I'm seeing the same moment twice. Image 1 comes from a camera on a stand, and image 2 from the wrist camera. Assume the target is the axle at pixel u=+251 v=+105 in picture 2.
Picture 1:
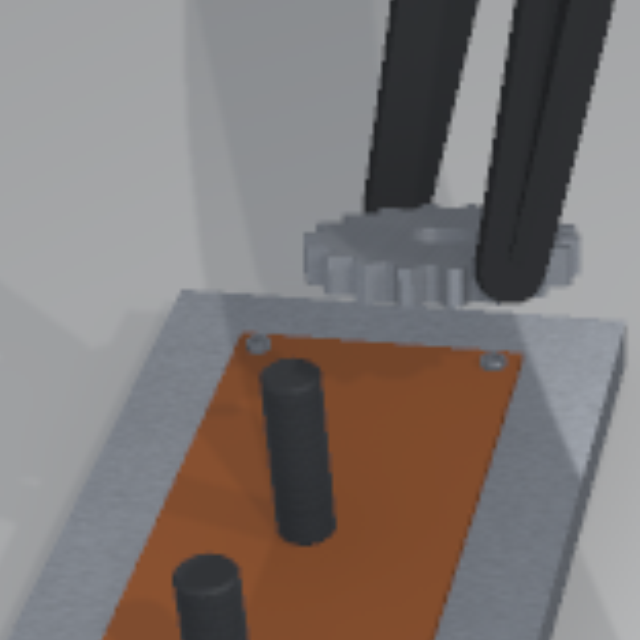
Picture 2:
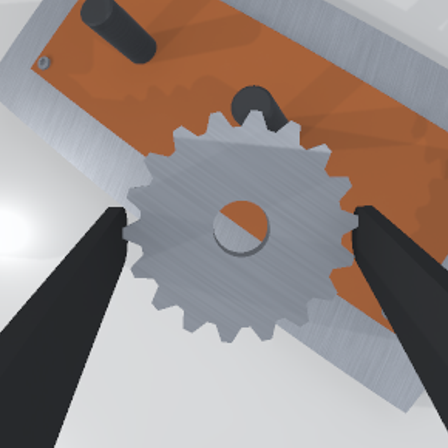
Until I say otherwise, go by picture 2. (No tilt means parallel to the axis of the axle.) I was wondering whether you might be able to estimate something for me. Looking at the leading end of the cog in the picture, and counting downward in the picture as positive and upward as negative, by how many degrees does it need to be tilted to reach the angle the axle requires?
+9°
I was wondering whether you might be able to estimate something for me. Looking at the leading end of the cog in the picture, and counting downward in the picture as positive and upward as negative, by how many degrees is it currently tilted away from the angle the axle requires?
-9°
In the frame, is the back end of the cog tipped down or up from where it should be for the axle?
down
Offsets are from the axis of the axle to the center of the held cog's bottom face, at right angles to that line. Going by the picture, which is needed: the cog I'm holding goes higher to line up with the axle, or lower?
higher
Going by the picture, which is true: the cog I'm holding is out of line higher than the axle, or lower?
lower
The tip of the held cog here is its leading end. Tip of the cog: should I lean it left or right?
Right.
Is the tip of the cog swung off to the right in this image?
No.
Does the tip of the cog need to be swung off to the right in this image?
Yes.
